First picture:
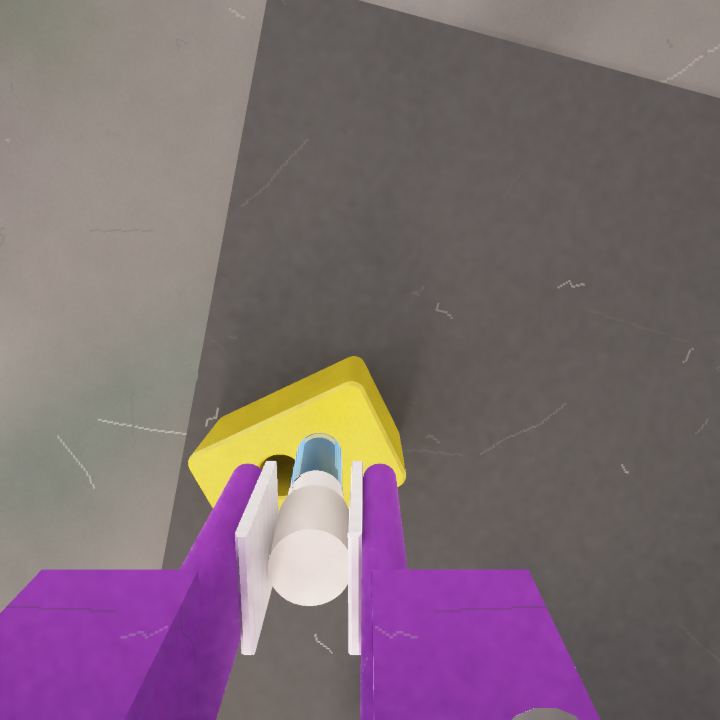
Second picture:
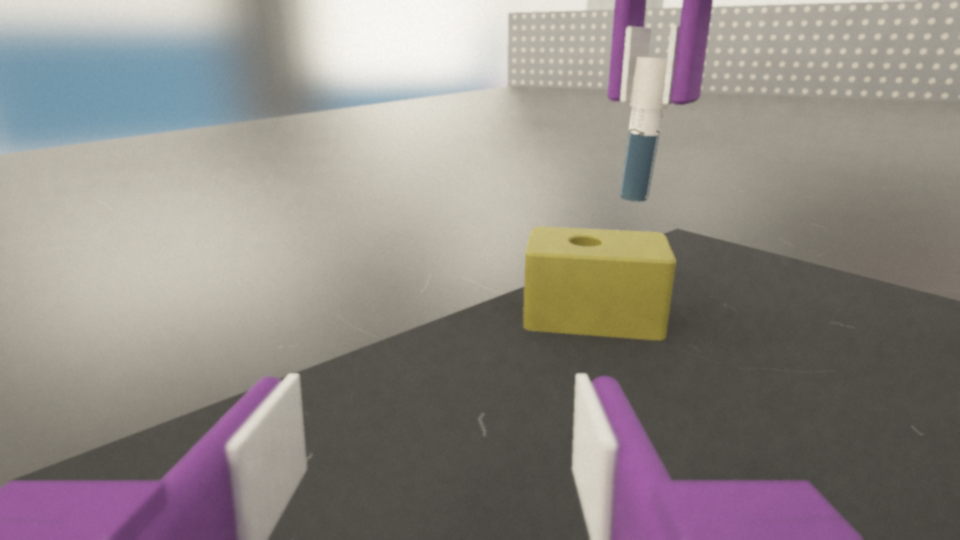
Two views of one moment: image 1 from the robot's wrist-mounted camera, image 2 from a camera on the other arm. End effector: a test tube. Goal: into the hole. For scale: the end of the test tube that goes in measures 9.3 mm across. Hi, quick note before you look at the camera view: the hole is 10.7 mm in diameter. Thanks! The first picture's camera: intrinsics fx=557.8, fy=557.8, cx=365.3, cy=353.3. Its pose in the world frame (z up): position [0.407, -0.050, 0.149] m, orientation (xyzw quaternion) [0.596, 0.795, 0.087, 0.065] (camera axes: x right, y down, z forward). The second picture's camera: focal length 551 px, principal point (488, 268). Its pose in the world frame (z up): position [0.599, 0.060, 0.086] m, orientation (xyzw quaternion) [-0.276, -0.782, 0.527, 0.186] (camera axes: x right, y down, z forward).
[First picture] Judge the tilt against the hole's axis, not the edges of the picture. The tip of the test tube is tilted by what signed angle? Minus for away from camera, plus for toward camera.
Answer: -2°

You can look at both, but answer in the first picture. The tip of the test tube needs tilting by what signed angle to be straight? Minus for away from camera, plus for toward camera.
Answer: +2°

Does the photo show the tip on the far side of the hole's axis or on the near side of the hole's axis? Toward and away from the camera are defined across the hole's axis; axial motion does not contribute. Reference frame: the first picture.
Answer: near side

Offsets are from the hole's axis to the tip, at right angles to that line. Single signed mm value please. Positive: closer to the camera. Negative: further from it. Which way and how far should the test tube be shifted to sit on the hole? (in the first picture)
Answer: -14.0
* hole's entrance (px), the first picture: (280, 476)
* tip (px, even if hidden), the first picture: (319, 452)
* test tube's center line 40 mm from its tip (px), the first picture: (310, 557)
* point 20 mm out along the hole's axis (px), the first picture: (265, 519)
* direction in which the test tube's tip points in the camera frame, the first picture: [-0.05, -0.19, 0.98]
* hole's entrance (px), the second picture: (585, 240)
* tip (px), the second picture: (633, 198)
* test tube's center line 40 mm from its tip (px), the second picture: (654, 67)
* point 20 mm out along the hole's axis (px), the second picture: (589, 180)
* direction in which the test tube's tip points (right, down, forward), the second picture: [-0.06, 0.92, 0.38]
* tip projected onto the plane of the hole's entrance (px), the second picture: (629, 237)
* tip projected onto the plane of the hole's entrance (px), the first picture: (324, 430)
